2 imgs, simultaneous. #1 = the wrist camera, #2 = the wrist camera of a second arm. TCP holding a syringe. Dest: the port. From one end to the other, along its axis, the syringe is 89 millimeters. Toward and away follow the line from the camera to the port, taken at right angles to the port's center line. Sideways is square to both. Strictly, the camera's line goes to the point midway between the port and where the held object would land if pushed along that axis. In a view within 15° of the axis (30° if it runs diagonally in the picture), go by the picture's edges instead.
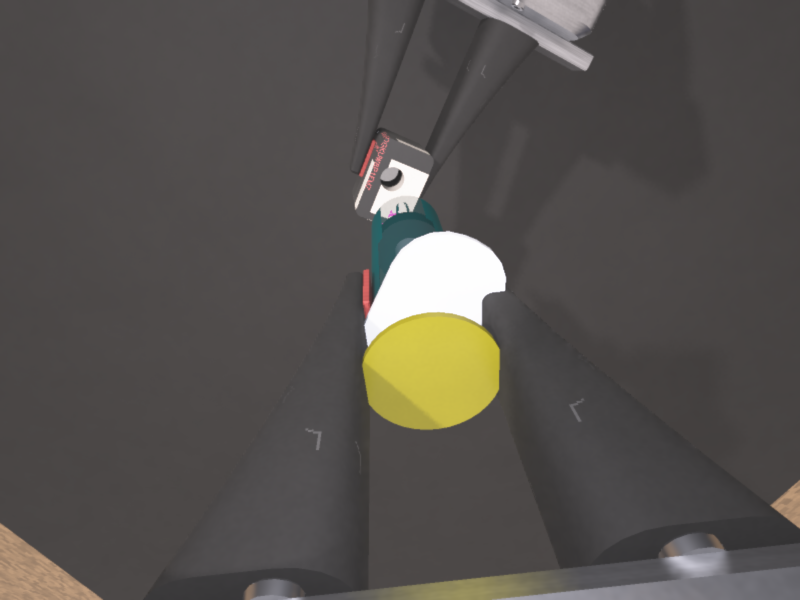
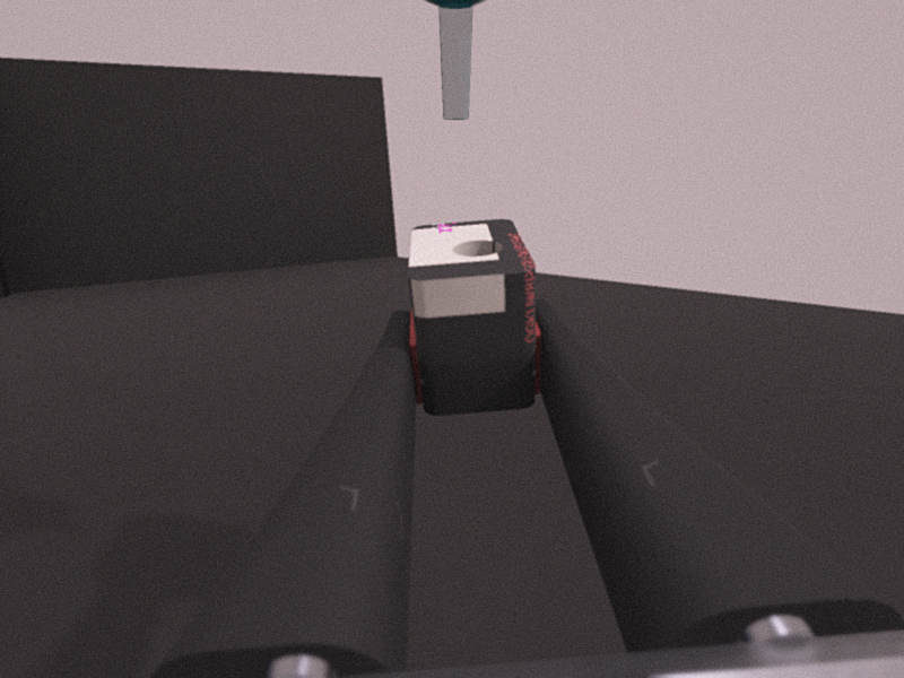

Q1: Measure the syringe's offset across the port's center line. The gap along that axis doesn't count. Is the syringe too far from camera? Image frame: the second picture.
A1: Yes
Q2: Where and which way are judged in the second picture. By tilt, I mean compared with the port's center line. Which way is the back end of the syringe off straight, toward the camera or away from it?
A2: Away from the camera, by 4.1°.
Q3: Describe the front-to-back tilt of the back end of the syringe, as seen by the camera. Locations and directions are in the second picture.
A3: Leaning away from the camera
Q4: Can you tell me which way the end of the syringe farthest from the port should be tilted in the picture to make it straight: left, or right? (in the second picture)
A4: Left
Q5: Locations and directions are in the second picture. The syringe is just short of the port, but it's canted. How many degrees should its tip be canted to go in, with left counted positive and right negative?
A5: -3.6°
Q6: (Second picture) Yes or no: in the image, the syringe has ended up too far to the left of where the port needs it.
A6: Yes
